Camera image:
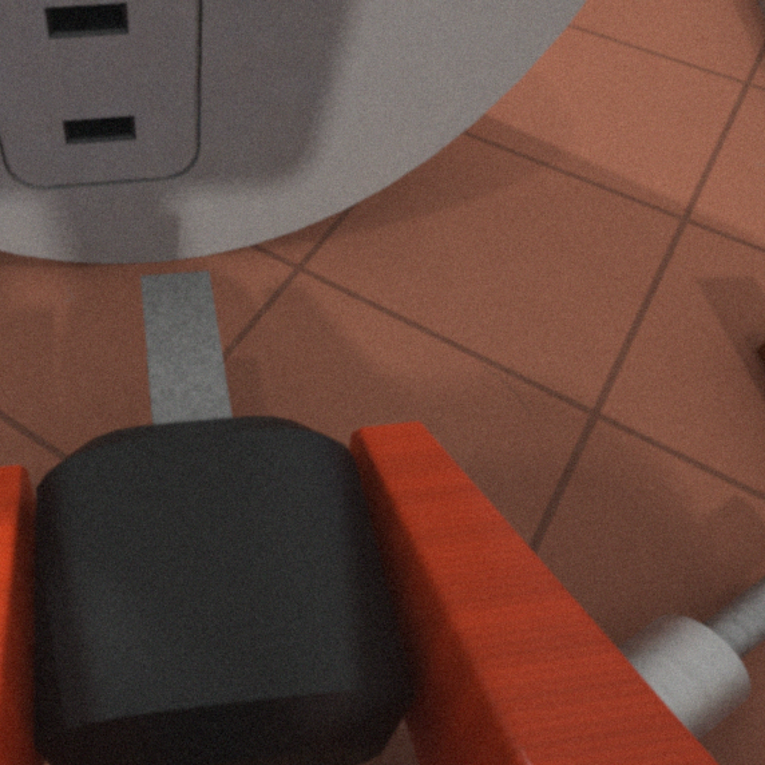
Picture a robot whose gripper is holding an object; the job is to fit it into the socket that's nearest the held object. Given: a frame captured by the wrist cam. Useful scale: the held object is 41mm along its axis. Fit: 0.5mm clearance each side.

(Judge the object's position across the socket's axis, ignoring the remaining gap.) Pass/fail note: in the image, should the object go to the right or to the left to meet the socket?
To the left
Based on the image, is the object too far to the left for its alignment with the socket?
No
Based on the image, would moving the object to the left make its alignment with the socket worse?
No
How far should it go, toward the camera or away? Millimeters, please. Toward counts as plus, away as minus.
+10.8 mm
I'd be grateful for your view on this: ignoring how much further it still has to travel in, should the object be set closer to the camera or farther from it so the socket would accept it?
closer
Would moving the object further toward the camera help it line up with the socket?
Yes
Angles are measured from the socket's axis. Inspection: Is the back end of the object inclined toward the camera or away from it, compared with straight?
The back end is inclined 2° away from the camera.
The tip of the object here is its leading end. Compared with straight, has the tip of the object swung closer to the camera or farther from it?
closer
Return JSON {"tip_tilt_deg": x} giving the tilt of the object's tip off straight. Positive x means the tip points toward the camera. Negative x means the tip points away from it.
{"tip_tilt_deg": 2}
